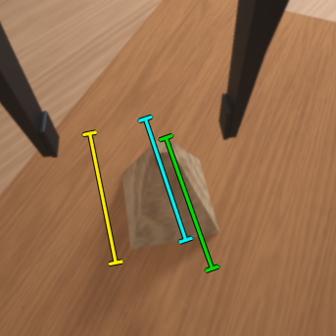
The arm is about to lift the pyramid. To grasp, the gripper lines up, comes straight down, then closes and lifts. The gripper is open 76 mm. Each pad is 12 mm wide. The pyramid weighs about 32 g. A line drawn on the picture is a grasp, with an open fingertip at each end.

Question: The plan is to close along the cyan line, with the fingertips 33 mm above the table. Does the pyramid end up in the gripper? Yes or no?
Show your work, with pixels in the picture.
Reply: Open fingertips: (145, 118) and (185, 240)
Way in: clear.
The fingers overlap it by 23 mm from their tips.
Width at the pads: 24 mm
Once gripped, the pads press on it about 20° from head-on.
Weight: about 32 g
Center of mass: (166, 188), 1 mm horizontally from the middle of where it's gripped
The pads can hold that.
Answer: Yes
